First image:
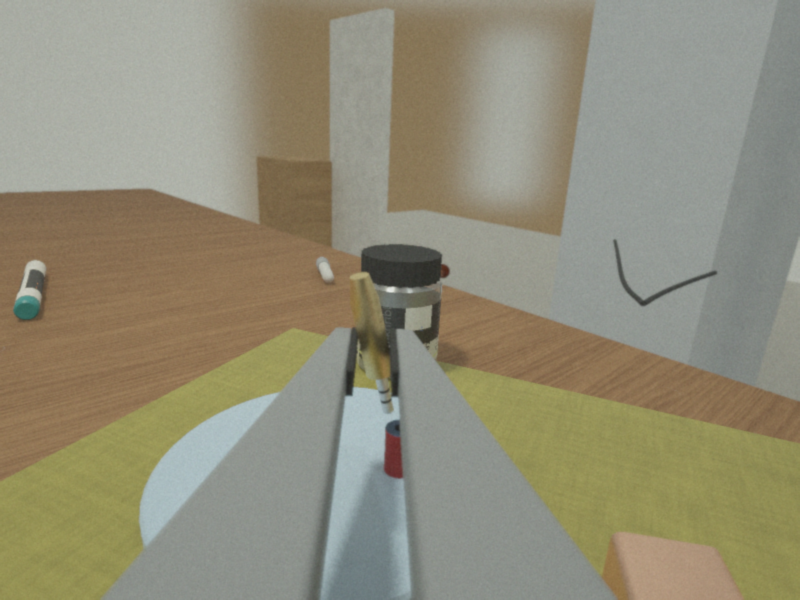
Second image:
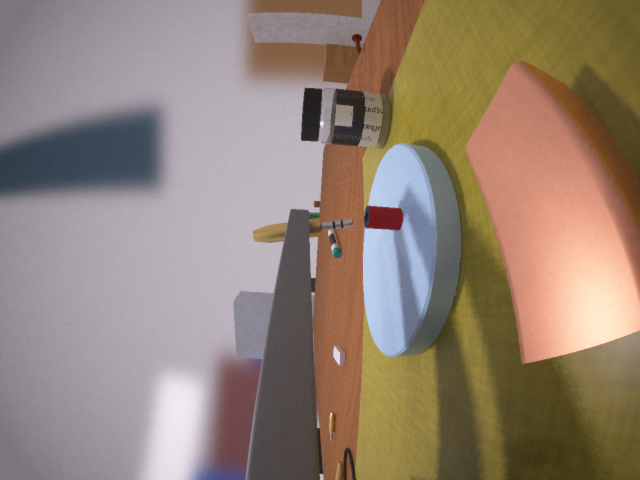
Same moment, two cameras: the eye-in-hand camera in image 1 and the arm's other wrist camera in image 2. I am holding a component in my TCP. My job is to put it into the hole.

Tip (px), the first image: [388, 412]
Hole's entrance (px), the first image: [401, 428]
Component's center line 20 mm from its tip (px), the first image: [376, 354]
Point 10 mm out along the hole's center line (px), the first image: [402, 399]
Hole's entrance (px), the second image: [366, 216]
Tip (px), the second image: [352, 222]
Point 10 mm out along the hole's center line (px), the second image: [344, 215]
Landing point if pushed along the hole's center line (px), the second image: [364, 223]
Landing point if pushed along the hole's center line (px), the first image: [388, 428]
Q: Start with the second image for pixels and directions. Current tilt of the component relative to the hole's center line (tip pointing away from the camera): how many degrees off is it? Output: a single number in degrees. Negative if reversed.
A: -7
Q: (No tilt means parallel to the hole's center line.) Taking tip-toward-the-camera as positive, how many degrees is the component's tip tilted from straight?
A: 7 degrees
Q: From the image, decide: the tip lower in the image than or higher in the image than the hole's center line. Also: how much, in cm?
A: 0.3 cm lower
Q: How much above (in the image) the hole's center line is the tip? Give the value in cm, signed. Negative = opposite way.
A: -0.3
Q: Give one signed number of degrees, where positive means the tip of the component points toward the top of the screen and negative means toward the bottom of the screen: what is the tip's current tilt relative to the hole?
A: 11
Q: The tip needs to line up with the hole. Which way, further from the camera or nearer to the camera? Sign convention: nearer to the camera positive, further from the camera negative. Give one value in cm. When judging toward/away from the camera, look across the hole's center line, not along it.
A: +0.3
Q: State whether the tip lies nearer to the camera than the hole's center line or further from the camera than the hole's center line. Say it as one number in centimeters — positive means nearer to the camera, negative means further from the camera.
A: -0.3
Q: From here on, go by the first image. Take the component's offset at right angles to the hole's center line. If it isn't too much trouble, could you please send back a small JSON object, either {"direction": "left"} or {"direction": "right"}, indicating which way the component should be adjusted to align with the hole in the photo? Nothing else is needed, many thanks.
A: {"direction": "right"}
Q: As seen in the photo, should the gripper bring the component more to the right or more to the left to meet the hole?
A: It should bring it more to the right.
